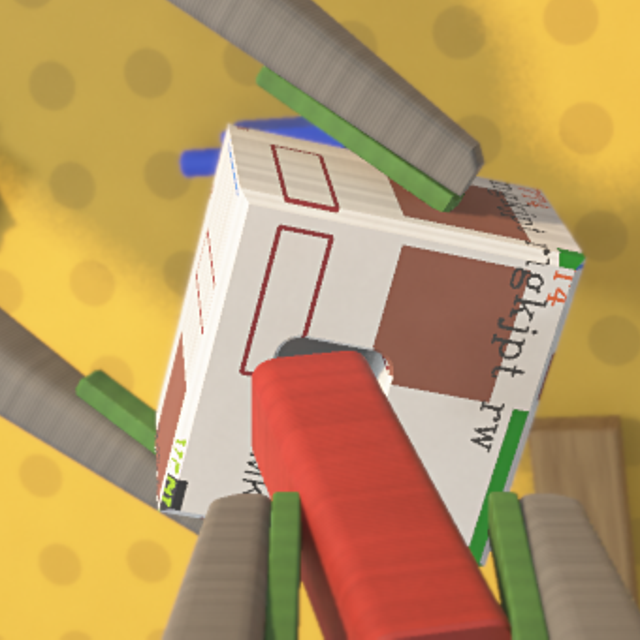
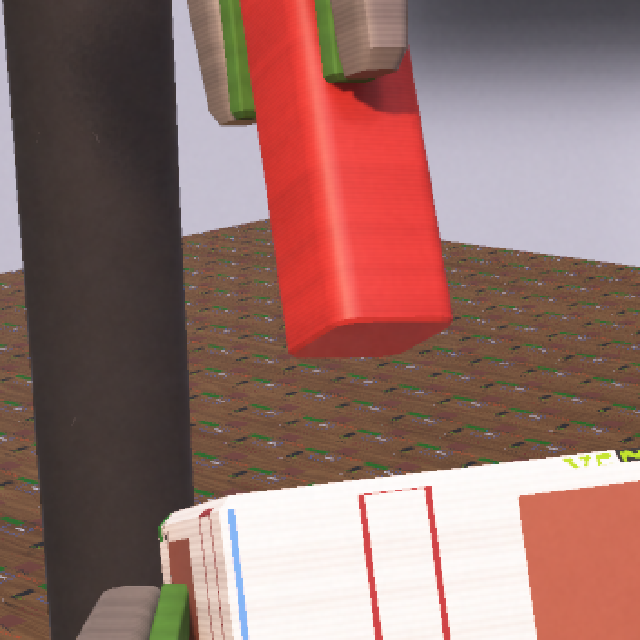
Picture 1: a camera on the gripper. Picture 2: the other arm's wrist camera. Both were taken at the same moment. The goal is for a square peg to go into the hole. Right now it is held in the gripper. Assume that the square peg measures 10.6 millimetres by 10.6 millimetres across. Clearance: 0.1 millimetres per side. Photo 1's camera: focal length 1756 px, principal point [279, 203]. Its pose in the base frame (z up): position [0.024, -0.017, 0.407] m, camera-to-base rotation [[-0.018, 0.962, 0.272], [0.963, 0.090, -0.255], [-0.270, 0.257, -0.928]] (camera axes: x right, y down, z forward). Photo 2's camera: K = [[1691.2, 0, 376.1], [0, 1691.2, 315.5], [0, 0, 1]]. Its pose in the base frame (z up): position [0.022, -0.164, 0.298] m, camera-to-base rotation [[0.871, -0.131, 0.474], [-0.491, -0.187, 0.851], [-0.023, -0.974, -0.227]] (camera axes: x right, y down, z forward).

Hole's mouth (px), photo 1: [325, 396]
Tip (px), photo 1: [309, 406]
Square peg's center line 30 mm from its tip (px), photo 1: [399, 603]
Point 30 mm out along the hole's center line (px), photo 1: [366, 566]
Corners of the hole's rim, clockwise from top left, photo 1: [283, 335], [394, 356], [365, 455], [256, 436]
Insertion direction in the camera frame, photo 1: [-0.08, -0.35, 0.93]
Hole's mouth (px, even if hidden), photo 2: [423, 477]
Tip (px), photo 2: [370, 340]
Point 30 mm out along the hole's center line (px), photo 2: [376, 110]
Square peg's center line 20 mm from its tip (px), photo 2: [334, 101]
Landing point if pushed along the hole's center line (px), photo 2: [388, 480]
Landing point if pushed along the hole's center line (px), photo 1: [298, 353]

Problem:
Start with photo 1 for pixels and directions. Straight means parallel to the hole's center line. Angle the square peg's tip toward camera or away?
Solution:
away

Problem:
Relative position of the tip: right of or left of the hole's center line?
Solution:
Left

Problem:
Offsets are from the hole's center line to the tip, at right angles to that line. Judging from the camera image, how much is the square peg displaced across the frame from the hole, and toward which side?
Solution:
1.6 mm toward the left

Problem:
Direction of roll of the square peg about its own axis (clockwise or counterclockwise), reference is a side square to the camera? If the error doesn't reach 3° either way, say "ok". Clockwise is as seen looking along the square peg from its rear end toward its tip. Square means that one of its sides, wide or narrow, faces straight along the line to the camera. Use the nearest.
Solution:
Clockwise

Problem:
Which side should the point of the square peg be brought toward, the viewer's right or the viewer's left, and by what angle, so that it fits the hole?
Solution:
The viewer's right, 6°

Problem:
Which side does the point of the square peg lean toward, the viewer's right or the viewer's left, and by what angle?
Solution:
The viewer's left, 6°

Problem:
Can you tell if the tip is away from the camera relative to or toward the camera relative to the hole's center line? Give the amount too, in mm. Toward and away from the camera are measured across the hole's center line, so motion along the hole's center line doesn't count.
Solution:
Toward, 5.1 mm

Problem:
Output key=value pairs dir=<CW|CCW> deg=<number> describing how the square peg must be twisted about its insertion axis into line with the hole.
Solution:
dir=CW deg=15

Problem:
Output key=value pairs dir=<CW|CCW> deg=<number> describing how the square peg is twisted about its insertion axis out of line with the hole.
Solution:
dir=CCW deg=15
